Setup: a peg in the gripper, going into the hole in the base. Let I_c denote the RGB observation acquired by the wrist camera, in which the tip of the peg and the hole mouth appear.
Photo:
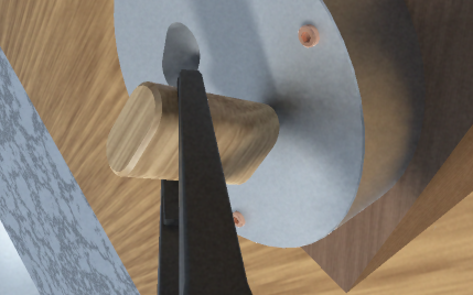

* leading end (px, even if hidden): (251, 145)
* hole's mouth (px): (180, 61)
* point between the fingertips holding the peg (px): (179, 126)
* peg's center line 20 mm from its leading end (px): (193, 137)
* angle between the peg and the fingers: 72°
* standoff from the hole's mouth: 5 mm
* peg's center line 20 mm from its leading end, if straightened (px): (194, 176)
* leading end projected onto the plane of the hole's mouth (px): (264, 137)
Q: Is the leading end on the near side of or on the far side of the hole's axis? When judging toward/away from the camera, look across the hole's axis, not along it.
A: near side
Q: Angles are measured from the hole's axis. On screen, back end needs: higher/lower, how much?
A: Lower, 27°
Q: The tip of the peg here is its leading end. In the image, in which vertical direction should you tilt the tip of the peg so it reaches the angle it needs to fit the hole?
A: Up
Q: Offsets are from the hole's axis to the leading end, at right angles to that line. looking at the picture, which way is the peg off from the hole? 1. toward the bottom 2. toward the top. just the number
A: 1
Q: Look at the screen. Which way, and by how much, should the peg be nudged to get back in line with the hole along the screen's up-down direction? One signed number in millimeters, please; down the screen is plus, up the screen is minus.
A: -30 mm
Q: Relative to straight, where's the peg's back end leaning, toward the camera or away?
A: It's leaning toward the camera.
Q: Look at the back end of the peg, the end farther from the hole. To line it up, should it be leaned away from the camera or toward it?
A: Away
